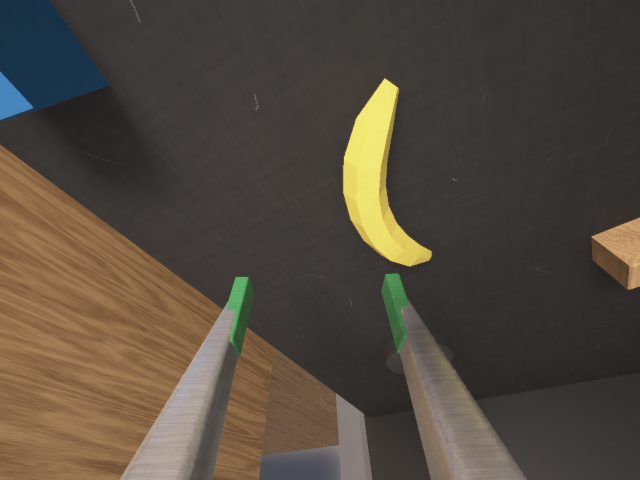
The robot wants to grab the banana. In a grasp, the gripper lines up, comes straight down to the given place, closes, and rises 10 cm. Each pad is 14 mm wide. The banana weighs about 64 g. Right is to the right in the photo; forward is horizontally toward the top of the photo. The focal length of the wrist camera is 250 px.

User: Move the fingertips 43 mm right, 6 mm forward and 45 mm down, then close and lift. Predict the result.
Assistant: It slips out of the fingers as they lift.
